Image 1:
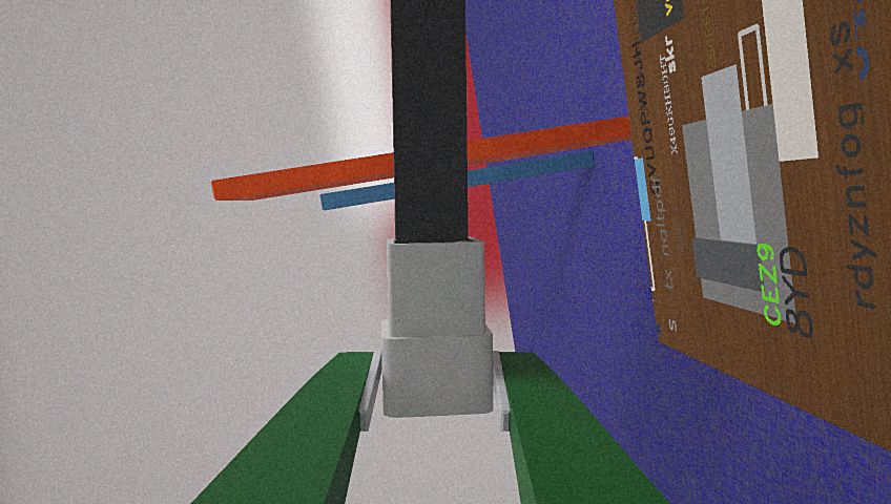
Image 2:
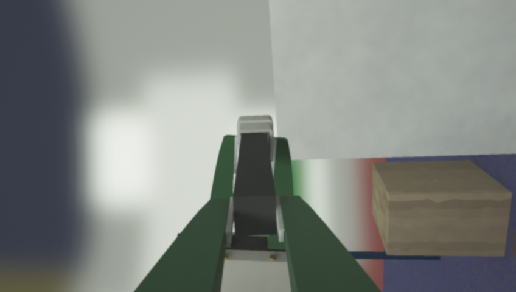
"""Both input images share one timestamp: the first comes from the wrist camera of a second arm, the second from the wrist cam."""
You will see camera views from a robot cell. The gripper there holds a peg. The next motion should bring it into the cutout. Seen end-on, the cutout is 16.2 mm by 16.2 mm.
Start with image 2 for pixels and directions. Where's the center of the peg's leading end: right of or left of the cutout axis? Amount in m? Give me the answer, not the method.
Left, 0.0006 m
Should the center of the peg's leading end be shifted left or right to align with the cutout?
Right
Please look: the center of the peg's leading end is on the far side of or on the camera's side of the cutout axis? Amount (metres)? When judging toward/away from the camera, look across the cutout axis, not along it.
Far side, 0.0003 m
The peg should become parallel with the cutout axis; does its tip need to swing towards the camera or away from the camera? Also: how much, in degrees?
0.0°
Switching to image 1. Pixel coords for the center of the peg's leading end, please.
(429, 239)
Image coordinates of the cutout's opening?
(432, 240)
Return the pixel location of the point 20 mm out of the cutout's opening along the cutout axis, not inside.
(431, 146)
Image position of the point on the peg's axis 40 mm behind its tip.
(426, 49)
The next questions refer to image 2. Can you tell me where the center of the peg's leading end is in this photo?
(254, 146)
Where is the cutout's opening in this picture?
(255, 146)
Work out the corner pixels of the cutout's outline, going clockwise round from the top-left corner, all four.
(240, 133), (269, 132), (270, 159), (242, 160)
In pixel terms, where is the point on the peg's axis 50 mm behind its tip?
(254, 177)
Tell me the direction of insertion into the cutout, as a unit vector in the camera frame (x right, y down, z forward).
[-0.01, -0.27, 0.96]
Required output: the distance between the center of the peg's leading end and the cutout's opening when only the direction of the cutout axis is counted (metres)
0.0002 m
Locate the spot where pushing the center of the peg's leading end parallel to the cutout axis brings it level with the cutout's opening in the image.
(254, 146)
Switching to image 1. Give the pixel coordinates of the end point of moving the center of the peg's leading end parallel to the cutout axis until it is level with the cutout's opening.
(429, 240)
